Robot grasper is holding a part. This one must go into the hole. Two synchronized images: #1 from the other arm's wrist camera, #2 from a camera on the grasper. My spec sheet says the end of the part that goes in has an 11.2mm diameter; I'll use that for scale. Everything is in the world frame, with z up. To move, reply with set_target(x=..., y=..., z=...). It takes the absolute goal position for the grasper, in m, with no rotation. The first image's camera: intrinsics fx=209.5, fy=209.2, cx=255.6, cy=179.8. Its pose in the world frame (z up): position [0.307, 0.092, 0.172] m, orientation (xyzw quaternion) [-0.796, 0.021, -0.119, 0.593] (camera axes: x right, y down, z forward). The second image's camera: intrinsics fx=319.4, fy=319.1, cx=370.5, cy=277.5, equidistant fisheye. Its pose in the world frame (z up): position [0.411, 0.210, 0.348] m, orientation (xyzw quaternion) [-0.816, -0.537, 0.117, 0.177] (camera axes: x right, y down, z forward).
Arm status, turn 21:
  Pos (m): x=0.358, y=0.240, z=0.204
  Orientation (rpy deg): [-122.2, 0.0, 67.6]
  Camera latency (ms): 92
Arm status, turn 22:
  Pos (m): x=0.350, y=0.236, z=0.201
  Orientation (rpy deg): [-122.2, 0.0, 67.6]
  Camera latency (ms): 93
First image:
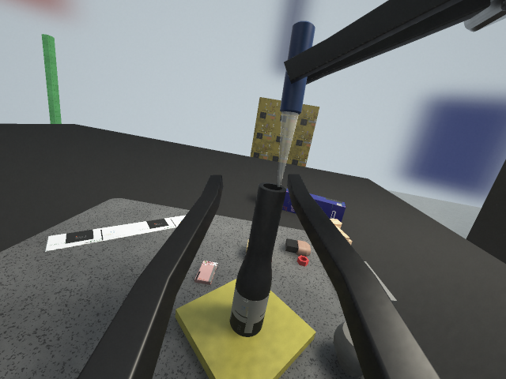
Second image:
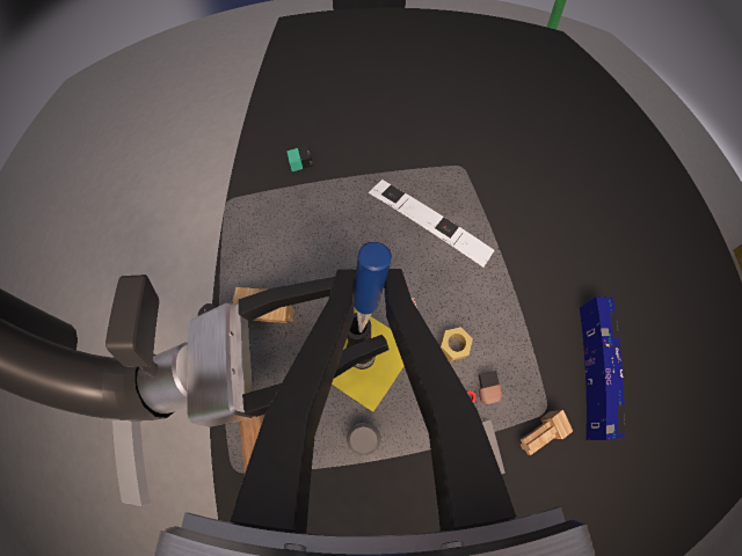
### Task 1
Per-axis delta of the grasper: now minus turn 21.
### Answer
x=-0.008, y=-0.004, z=-0.003
